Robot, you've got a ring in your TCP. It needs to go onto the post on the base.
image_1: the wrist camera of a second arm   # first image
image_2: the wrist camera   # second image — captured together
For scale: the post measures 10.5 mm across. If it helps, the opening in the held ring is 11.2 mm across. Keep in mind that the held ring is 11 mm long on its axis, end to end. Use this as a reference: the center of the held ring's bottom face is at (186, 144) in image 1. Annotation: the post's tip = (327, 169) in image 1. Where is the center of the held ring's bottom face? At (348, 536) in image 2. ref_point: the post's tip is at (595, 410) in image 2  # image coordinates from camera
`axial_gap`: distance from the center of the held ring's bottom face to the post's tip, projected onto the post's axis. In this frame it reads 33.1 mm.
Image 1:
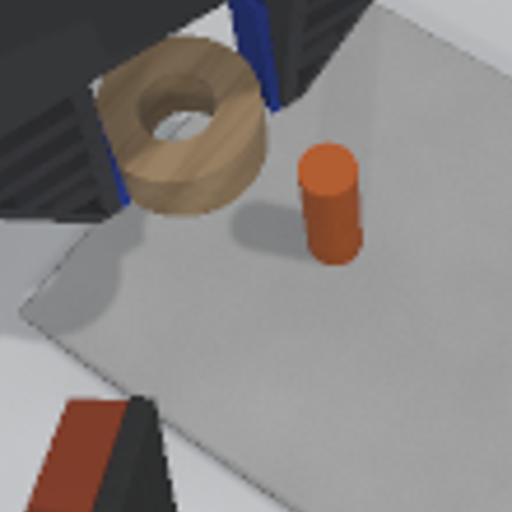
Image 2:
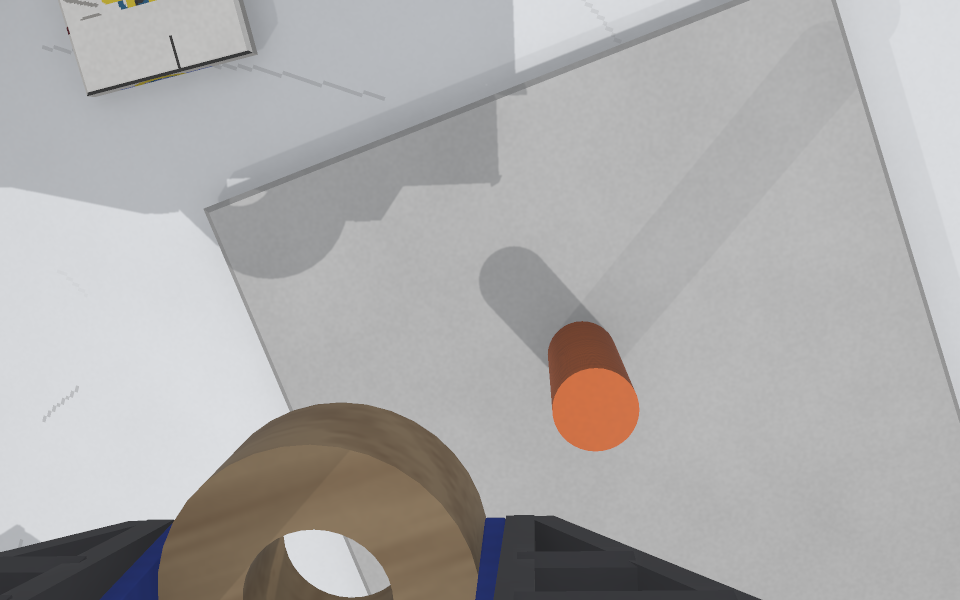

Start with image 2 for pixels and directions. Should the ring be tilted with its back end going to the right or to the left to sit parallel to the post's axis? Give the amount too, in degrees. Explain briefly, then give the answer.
Leading end at (348, 536)
10 mm back along its center line: (319, 597)
If it were straight, that would be at (319, 597)
The difference has a component of 0.0 px to the left
At about 13.48 px/mm, that's 0.0 / 13.48 = 0.0 mm
Its back end leans asin(0.0 / 10) = 0° that way
Final answer: 0°

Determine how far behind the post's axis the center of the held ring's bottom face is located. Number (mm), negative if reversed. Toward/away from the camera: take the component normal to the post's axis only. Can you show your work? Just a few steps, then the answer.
Image 2: leading end at (348, 536), post at (595, 410)
Image 1: leading end at (186, 144), post at (327, 169)
Let g be the gap along the axis, d the offset away from image 2's camera, and s the offset to the right in image 2
s ≈ -23.1 mm
In image 2 it looks 5.7 mm out along the axis: 0.31 g + 0.89 d + 0.34 s = 5.7
In image 1 it looks 5.5 mm out along the axis: 0.49 g - 0.81 d + 0.32 s = 5.5
Solving: g = 32.7 mm, d = 3.8 mm
Final answer: 3.8

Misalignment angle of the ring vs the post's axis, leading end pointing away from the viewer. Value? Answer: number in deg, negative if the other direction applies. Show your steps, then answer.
If it were straight, the ring would be seen about 28° from end-on
It's seen about 28° from end-on
Its back end leans 28 - 28 = 0°
Final answer: 0
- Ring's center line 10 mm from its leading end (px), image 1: (176, 108)
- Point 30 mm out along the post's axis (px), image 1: (317, 73)
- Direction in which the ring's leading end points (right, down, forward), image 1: [-0.05, 0.56, 0.83]
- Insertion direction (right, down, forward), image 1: [-0.05, 0.56, 0.83]
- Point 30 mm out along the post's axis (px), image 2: (621, 514)
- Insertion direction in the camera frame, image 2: [0.06, -0.17, 0.98]
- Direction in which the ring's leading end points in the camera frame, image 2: [0.06, -0.17, 0.98]
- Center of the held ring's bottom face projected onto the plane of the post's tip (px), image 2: (404, 416)
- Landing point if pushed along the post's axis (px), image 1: (215, 244)

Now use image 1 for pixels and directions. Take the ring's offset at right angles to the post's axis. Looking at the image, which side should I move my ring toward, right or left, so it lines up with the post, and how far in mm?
Right, 21.1 mm

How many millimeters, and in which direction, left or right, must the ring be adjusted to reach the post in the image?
21.1 mm, right
